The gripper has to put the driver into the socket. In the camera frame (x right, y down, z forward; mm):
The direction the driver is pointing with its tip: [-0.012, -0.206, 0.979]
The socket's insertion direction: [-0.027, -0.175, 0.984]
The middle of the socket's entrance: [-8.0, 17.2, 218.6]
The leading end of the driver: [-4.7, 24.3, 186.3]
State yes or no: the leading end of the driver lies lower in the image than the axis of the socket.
Yes
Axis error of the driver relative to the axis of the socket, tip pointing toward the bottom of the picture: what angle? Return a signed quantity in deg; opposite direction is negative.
-2
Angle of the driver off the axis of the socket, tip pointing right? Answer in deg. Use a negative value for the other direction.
1
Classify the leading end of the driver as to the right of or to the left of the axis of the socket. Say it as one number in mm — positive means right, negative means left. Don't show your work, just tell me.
2.4
